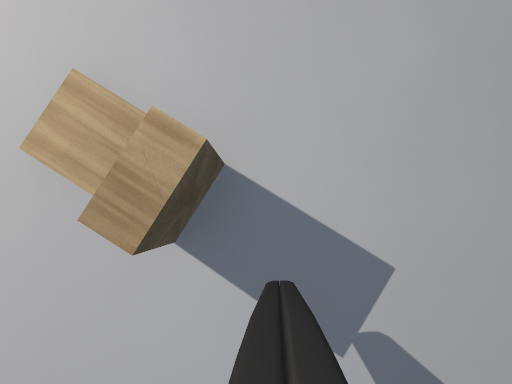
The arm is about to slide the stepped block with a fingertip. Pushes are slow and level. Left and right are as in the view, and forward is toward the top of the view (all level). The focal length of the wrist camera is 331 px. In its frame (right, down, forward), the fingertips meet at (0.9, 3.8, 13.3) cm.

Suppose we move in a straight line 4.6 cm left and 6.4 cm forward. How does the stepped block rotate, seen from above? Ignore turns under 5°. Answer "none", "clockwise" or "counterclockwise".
counterclockwise
